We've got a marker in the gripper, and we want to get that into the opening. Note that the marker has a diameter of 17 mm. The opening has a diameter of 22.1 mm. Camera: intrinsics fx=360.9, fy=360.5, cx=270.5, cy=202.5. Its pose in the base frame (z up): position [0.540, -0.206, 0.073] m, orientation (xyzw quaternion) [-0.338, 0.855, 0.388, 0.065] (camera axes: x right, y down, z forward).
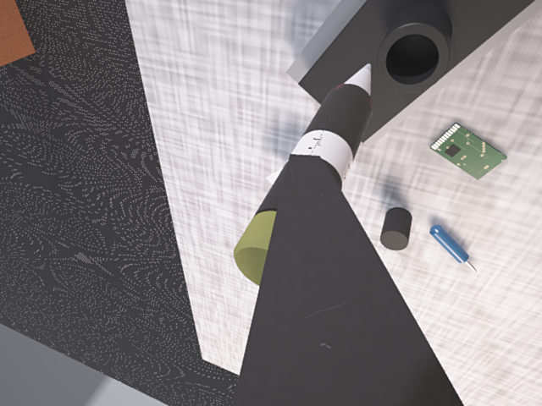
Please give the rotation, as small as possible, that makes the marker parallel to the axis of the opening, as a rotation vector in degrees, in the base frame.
[3, 1, 0]
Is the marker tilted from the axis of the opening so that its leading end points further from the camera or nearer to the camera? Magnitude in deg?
nearer, 3°
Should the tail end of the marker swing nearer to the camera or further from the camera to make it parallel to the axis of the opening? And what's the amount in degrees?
nearer, 3°
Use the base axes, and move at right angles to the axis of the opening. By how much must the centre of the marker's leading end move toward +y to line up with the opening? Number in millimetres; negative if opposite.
-6.8
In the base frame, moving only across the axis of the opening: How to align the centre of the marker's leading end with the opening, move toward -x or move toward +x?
-x
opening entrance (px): (411, 60)
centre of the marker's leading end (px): (368, 65)
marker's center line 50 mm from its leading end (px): (337, 128)
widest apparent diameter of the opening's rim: 55 px
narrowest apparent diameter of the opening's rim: 49 px
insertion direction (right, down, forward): [0.37, -0.62, 0.69]
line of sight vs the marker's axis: 24°
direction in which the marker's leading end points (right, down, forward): [0.38, -0.66, 0.65]
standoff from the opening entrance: 19.9 mm
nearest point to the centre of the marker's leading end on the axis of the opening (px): (406, 77)
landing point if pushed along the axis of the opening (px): (377, 50)
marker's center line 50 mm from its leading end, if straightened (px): (339, 121)
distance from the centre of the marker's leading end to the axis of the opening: 15.8 mm
